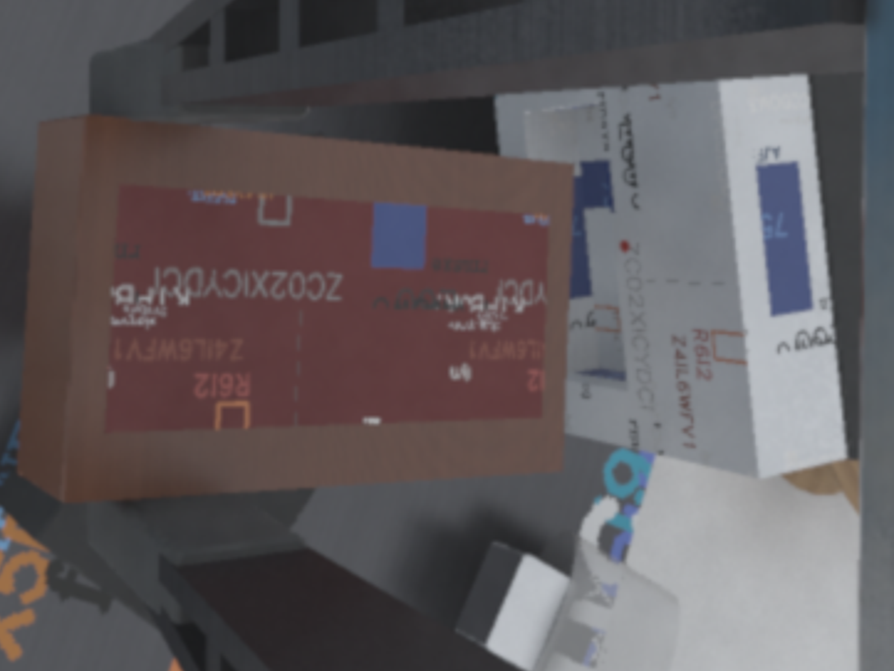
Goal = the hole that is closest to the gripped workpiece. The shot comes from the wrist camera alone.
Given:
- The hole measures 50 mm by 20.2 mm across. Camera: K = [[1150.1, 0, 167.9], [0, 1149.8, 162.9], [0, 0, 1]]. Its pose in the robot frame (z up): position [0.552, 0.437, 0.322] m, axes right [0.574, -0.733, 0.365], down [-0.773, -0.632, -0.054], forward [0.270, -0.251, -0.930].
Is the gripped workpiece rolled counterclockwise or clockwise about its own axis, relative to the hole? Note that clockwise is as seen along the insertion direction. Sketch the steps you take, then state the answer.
Across its leading end, its midline runs from x=525, y=460 to x=536, y=164
Matched to the hole, that would run from x=528, y=461 to x=533, y=164
So it's rolled about 2° clockwise
Answer: Clockwise

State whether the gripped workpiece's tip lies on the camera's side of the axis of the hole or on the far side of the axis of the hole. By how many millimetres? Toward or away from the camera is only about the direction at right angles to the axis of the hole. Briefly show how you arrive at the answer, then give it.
Leading end at x=531, y=311, hole at x=573, y=245
Gap along the axis ≈ 26.3 mm
Pushed straight in, it lands at x=661, y=291
Its miss has a component of 77.7 px towards the camera
Scale that way ≈ 4.15 px/mm
Offset = 77.7 / 4.15 = 18.7 mm
Answer: 18.7 mm to the camera's side

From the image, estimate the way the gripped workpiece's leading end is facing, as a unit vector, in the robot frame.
[0.58, -0.81, -0.10]

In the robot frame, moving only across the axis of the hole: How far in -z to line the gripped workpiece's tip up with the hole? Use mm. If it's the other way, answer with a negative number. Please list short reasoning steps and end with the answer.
Move down in the image ≈ -9.9 mm, along [-0.72, -0.68, 0.13]
Move away from the camera ≈ 18.7 mm, along [-0.09, -0.09, -0.99]
z: -9.9 × 0.13 + 18.7 × -0.99 = -19.8 mm
Answer: +19.8

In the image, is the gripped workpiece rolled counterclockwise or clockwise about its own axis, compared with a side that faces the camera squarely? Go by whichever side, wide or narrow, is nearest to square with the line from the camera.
Clockwise

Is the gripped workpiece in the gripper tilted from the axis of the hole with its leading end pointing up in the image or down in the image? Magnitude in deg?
7° down

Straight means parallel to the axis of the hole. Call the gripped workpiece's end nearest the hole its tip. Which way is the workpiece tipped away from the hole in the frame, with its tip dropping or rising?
dropping

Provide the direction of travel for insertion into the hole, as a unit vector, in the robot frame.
[0.69, -0.72, 0.00]

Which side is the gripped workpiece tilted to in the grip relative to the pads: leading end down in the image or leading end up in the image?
Down

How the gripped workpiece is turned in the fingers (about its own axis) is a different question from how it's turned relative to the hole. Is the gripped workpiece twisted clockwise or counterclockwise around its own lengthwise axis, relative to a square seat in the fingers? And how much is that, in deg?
2° counterclockwise

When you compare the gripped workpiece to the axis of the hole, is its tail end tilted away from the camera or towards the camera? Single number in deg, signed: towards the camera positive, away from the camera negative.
+7

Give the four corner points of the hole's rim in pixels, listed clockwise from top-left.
x=523, y=112, x=599, y=101, x=628, y=391, x=548, y=377

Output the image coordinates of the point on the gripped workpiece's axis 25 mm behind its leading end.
x=402, y=308

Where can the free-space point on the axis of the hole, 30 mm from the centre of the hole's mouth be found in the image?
x=432, y=263

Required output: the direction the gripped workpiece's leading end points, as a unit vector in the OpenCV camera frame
[0.89, 0.07, 0.45]

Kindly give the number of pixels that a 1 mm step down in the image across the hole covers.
5.6

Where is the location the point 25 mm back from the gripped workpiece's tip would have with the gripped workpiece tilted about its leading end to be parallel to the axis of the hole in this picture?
x=393, y=332
